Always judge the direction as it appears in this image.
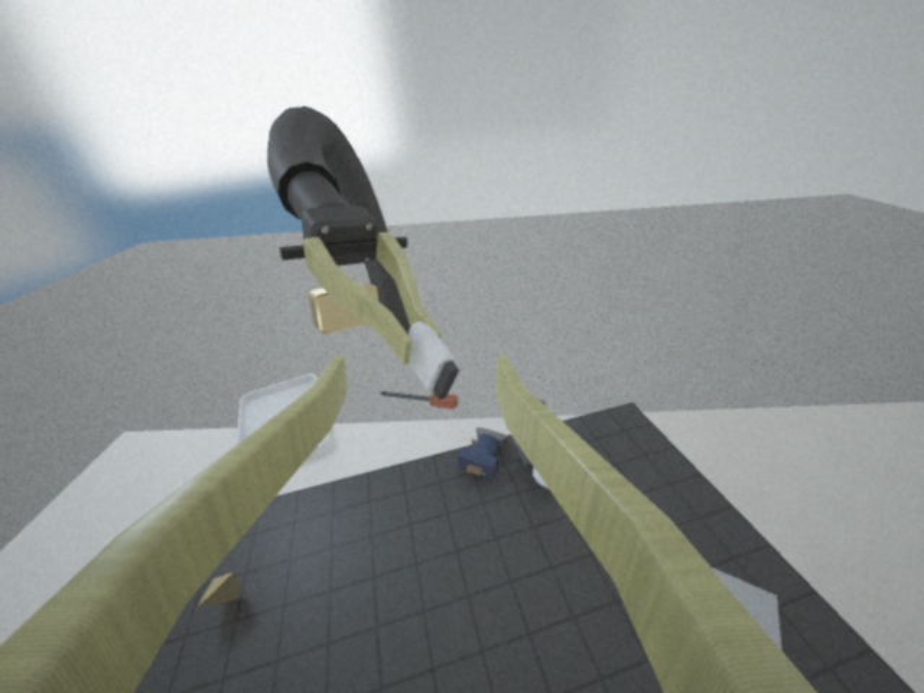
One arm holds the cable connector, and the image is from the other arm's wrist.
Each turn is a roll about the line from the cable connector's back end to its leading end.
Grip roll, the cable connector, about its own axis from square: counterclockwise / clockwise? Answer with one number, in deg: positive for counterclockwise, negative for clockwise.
-13
